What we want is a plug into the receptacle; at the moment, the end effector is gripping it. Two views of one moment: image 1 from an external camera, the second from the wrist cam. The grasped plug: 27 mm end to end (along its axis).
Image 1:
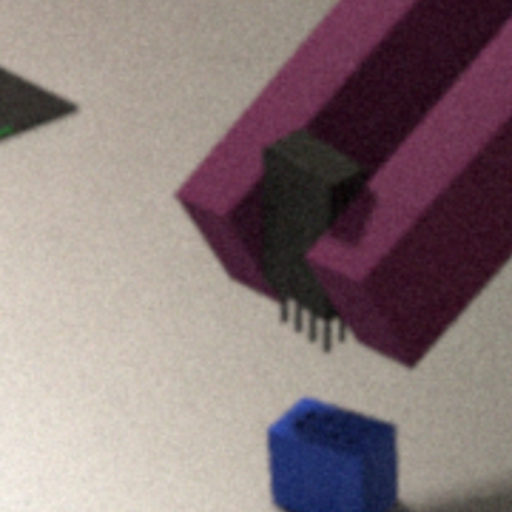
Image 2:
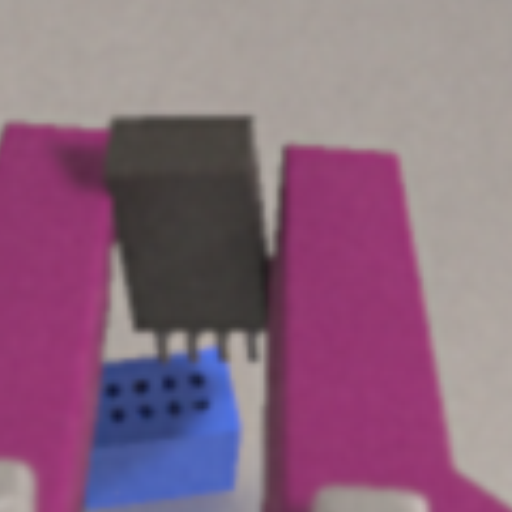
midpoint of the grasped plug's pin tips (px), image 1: [313, 330]
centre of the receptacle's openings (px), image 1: [331, 427]
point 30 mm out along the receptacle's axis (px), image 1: [321, 217]
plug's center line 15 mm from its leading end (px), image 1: [313, 235]
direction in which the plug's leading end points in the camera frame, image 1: [-0.07, 0.75, 0.66]
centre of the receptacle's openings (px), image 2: [157, 397]
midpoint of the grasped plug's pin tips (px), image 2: [210, 346]
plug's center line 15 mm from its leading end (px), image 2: [193, 237]
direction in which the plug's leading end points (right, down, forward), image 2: [0.08, 0.64, 0.76]
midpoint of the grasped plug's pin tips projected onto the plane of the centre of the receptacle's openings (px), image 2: [203, 416]
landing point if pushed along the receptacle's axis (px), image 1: [317, 409]
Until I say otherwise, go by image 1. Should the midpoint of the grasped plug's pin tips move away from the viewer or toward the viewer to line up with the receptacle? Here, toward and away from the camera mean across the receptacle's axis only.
toward
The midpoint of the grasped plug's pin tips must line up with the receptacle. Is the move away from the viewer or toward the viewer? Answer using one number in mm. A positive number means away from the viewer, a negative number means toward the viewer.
-4.2
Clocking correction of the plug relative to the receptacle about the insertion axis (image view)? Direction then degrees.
CCW 14 deg
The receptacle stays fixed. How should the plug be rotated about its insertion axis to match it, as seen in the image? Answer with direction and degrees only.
counterclockwise 14 degrees
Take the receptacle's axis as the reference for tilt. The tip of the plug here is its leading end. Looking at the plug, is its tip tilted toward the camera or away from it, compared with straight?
away
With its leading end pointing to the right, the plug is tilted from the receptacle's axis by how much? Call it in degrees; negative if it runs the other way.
-3
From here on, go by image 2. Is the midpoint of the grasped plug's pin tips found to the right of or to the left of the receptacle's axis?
right
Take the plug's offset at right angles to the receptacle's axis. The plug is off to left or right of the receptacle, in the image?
Right
